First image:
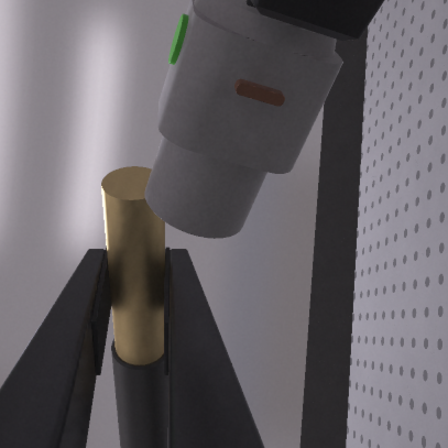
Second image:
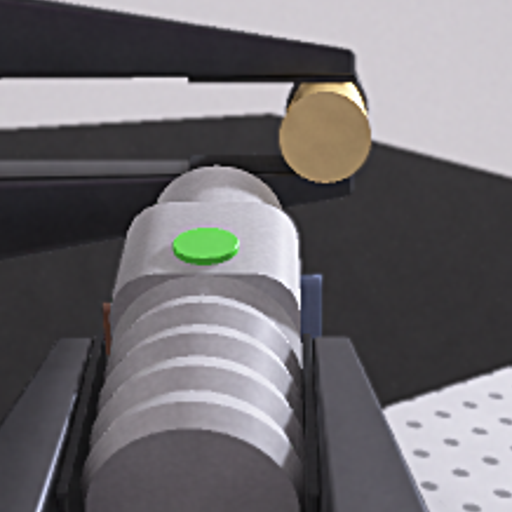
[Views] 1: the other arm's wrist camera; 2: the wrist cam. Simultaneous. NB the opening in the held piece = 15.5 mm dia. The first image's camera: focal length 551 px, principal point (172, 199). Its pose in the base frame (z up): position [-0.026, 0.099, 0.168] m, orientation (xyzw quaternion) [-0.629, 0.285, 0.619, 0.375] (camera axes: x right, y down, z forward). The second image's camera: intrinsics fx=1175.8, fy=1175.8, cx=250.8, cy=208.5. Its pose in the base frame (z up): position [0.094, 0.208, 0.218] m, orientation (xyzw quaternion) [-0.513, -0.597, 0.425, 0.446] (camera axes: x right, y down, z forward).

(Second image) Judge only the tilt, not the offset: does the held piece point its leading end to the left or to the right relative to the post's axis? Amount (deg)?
2.8 degrees left

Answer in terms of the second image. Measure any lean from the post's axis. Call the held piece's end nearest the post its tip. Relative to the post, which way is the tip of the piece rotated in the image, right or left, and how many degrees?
Left, 2.8 degrees

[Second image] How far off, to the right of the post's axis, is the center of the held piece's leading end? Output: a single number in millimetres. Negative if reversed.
-17.2

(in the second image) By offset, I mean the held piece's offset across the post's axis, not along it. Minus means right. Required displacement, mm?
-17.2 mm

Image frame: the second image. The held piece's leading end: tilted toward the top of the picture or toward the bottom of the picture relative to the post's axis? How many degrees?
17.1 degrees up

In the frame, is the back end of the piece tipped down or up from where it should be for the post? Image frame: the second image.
down

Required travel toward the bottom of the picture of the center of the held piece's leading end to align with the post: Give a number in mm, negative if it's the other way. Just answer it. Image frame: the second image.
-14.1

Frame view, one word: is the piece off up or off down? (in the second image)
down
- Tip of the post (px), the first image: (132, 182)
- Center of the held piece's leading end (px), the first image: (194, 206)
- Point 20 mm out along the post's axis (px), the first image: (129, 105)
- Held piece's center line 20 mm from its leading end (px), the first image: (227, 122)
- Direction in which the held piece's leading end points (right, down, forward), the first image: [-0.29, 0.82, 0.50]
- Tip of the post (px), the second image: (325, 137)
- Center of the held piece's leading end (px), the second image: (218, 225)
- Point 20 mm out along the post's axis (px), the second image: (324, 151)
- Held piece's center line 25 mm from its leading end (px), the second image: (211, 305)
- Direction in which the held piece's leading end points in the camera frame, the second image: [0.02, -0.45, 0.89]
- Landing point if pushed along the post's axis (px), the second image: (221, 220)
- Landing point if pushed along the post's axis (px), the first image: (193, 225)
